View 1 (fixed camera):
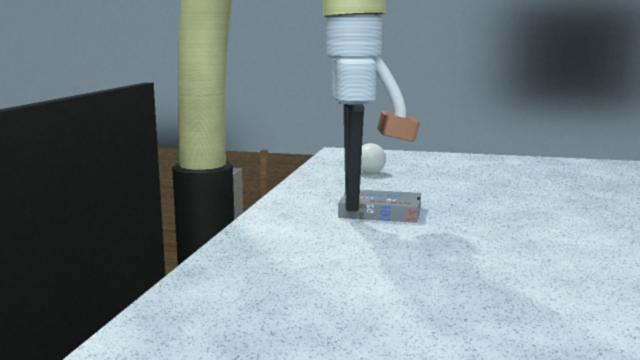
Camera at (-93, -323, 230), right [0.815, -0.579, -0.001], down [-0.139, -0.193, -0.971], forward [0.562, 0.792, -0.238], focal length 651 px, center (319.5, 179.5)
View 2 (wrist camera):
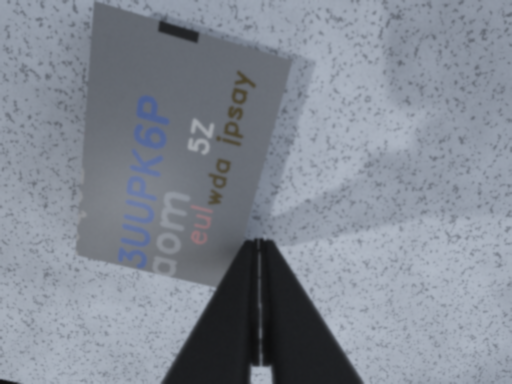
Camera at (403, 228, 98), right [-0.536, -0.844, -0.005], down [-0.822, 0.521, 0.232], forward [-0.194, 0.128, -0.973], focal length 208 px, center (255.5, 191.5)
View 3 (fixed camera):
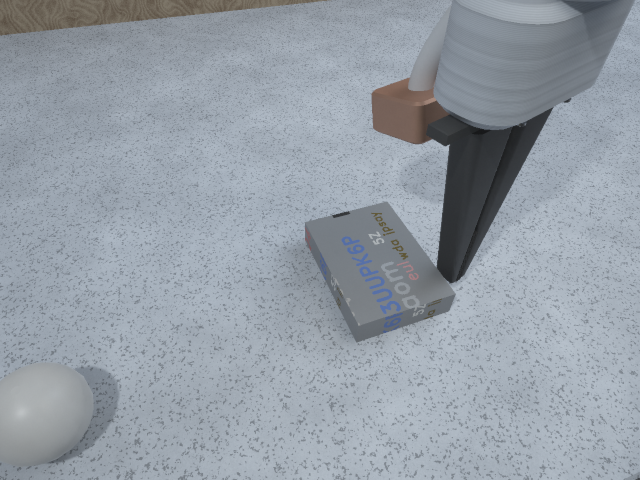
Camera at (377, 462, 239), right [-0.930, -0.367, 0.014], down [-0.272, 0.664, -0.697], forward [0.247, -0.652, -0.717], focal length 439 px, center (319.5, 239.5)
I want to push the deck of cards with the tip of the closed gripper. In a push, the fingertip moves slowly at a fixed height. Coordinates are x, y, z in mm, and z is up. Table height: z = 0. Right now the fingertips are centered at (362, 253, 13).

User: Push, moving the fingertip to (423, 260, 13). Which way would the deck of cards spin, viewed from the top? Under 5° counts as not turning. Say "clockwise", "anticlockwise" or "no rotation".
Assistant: no rotation

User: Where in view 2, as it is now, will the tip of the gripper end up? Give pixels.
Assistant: (163, 141)
